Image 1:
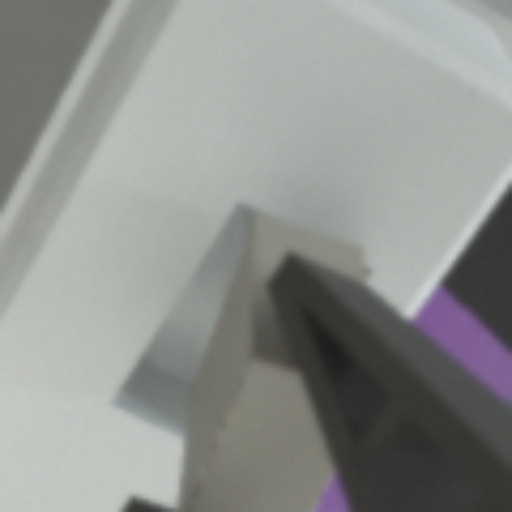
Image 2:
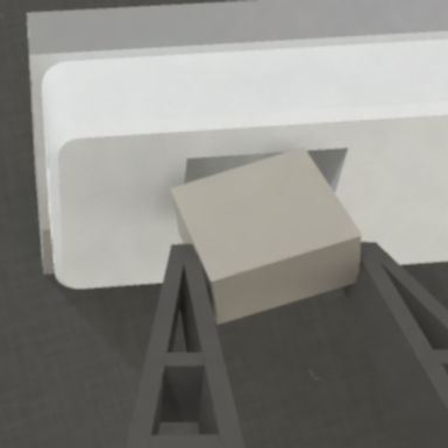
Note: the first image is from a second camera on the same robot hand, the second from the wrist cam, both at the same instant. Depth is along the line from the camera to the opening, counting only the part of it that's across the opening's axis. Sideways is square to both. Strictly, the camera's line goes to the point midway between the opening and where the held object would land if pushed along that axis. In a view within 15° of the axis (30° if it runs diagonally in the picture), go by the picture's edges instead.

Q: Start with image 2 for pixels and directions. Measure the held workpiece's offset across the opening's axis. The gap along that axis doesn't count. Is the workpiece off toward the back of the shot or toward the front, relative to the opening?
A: Toward the front
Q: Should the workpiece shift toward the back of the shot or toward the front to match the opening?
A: Toward the back
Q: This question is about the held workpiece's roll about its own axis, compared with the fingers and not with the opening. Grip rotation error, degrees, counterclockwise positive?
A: +13°
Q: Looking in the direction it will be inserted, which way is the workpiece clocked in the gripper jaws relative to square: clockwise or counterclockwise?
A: Counterclockwise
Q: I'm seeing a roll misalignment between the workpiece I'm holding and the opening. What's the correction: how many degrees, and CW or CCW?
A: 13° CW
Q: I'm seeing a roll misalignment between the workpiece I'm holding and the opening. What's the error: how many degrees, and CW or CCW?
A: 13° CCW
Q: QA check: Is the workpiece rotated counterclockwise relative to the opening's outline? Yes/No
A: Yes
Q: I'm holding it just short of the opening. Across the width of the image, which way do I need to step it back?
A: To the right.
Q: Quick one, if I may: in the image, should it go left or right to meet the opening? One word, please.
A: right
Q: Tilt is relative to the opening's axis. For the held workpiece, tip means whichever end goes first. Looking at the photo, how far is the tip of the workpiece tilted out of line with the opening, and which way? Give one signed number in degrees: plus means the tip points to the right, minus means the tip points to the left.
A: -5°
